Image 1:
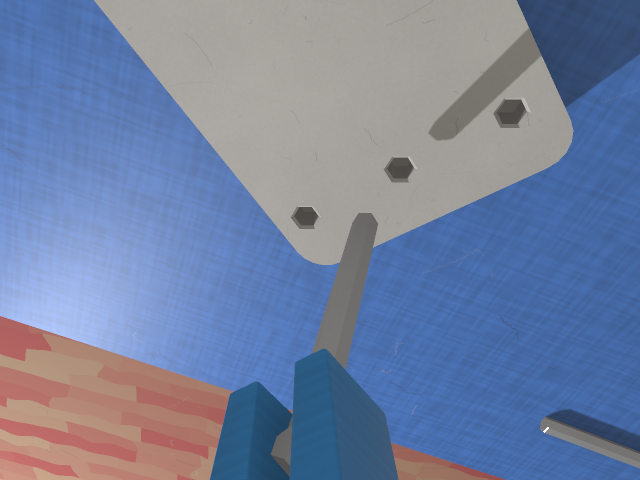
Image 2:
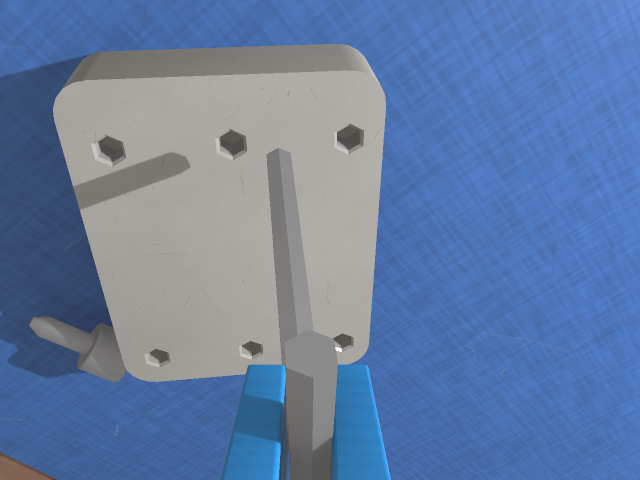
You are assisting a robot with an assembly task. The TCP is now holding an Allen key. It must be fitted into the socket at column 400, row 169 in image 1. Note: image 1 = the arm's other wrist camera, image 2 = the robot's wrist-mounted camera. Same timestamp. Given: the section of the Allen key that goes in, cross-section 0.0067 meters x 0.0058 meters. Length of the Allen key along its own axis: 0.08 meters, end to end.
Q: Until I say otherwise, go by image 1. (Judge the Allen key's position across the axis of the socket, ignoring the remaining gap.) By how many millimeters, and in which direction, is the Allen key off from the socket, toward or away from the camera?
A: 8.4 mm away from the camera
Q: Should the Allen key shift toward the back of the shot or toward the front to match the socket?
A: Toward the front
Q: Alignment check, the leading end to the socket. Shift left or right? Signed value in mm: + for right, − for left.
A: 8.6
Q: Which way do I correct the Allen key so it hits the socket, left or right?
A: right
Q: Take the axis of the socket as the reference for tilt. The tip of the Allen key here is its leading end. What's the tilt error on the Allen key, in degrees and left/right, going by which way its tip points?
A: 4° right
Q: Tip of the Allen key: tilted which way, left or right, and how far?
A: 4° to the right
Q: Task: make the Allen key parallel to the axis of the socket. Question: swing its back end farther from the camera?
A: yes
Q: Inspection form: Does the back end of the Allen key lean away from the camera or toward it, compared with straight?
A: The back end leans 7° toward the camera.
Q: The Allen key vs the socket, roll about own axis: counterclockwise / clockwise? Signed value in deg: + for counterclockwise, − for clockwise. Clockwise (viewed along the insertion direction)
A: 0
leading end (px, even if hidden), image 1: (365, 222)
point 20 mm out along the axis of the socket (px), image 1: (400, 209)
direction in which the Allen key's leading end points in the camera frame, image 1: [0.19, -0.47, 0.86]
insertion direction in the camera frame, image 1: [0.11, -0.58, 0.81]
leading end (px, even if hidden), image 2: (278, 158)
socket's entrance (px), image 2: (231, 145)
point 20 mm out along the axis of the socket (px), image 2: (230, 182)
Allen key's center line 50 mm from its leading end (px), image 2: (295, 320)
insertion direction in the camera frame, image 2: [-0.12, -0.57, 0.81]
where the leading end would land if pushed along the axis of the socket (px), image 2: (275, 134)
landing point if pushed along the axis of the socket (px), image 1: (367, 195)
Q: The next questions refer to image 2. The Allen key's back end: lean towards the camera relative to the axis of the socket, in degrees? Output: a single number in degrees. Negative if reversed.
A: -8
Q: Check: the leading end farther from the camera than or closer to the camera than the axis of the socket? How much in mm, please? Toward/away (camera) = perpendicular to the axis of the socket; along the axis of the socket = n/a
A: closer, 2.7 mm
